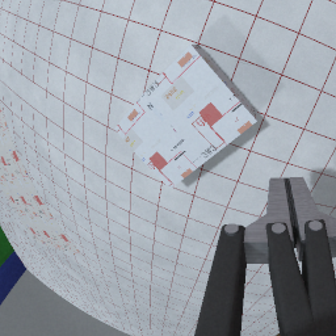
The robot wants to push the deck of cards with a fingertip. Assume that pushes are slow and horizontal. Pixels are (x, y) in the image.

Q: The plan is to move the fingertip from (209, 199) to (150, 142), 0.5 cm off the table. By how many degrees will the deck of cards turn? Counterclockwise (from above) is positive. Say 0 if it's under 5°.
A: -38
